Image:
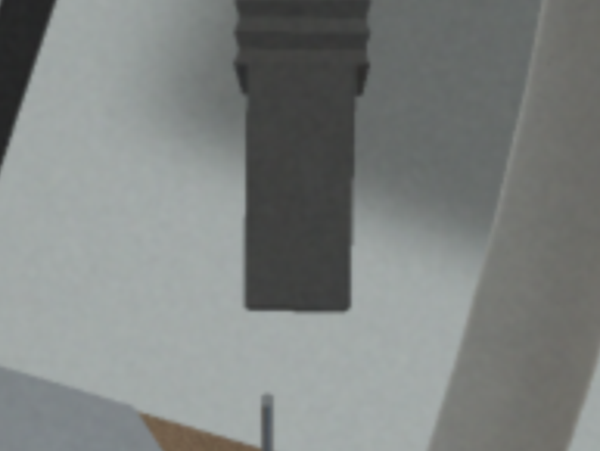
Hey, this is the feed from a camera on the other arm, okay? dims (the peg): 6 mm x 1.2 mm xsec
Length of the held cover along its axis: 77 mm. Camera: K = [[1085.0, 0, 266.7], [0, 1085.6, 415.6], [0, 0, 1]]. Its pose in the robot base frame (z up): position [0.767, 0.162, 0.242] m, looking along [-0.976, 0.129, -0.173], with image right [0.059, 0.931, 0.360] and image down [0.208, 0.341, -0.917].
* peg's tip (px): (267, 400)
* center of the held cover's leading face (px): (297, 311)
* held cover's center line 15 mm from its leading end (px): (300, 166)
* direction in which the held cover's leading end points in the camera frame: [-0.02, 1.00, 0.09]
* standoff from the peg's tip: 9.6 mm
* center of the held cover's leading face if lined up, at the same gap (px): (267, 311)
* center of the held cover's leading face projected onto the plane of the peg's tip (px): (296, 399)

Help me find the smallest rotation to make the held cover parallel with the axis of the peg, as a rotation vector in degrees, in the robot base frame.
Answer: [1, 8, 3]

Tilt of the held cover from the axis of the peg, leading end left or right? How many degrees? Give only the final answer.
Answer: 0.8 degrees left

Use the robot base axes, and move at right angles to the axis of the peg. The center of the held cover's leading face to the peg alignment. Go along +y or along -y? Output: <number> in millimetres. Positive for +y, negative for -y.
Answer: -3.0

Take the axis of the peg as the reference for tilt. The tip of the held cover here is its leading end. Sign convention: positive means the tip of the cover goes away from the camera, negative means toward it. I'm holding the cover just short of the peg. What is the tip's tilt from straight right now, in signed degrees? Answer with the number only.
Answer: -8.9

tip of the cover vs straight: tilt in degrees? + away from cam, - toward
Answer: -8.9°

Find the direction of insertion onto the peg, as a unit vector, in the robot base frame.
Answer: [-0.03, 0.36, -0.93]

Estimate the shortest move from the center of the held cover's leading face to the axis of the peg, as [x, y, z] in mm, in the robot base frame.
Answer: [-0.1, -3.0, -1.2]

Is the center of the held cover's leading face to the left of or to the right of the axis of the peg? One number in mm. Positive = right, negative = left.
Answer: +3.2

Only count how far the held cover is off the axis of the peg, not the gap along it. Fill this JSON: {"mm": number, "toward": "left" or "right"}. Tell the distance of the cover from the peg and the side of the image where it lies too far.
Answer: {"mm": 3.2, "toward": "right"}
